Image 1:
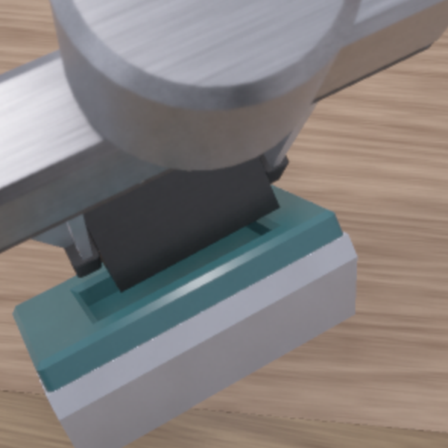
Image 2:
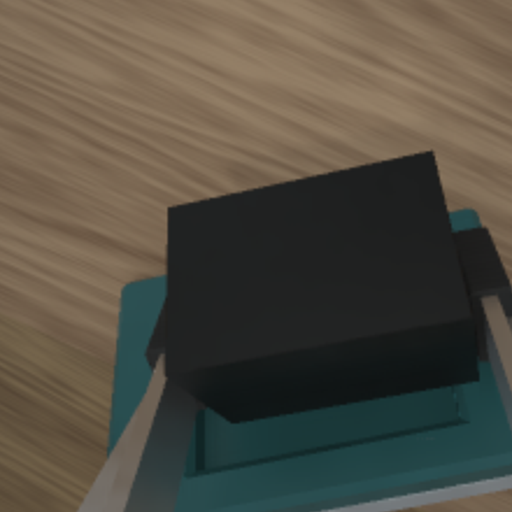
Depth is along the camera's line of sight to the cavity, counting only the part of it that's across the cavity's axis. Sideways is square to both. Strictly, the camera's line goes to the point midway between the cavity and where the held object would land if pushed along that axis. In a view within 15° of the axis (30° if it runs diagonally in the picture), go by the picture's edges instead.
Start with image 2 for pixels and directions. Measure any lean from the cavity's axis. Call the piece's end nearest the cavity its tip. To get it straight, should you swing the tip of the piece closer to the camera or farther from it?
closer
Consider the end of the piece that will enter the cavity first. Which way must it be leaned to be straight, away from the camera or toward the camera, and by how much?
Toward the camera, 6°
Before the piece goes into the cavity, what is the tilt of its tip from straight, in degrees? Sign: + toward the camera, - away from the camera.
-6°
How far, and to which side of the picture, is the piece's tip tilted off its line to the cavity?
3° to the right
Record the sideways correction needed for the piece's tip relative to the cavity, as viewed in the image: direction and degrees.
Left, 3°
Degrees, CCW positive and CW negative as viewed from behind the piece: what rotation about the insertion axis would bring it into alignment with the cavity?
2°
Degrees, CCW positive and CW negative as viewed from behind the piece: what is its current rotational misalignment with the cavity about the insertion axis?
-2°
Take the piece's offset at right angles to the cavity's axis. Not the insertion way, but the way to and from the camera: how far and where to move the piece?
2.2 mm closer to the camera
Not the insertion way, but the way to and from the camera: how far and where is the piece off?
2.2 mm too far from the camera
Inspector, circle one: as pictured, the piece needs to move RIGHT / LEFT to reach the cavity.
Left
